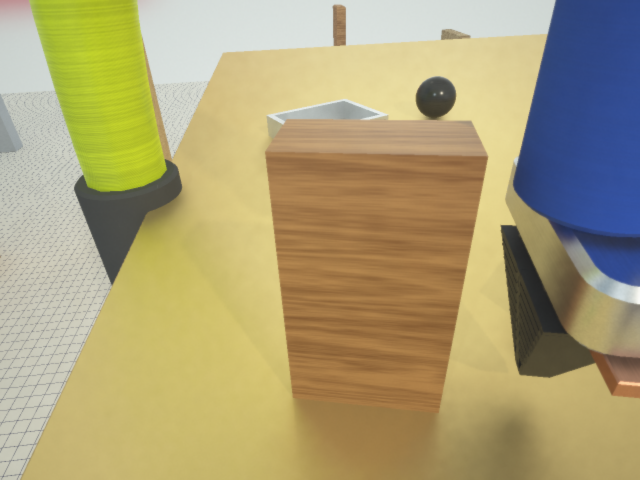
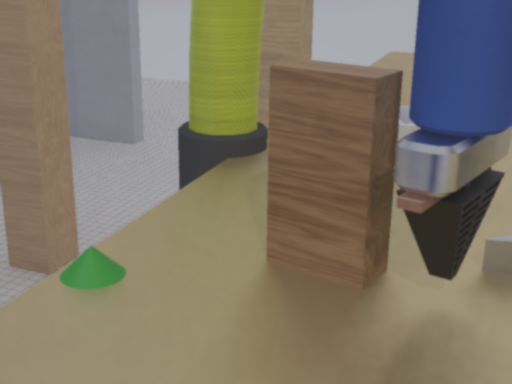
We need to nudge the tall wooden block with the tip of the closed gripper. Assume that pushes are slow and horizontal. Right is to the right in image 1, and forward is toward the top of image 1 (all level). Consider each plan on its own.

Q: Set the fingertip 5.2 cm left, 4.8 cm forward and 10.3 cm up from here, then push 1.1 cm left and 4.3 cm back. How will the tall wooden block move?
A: It starts to tip over.

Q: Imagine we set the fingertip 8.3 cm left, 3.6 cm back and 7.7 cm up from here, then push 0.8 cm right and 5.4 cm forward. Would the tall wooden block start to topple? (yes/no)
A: yes

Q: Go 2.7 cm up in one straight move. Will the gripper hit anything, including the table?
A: No.
